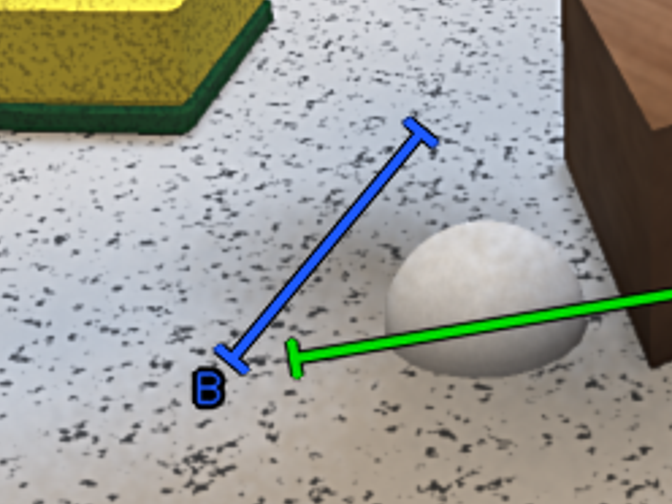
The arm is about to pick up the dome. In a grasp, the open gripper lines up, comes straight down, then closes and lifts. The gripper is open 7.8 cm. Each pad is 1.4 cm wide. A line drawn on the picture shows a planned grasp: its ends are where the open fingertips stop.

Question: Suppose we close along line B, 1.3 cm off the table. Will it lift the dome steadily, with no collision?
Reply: No.
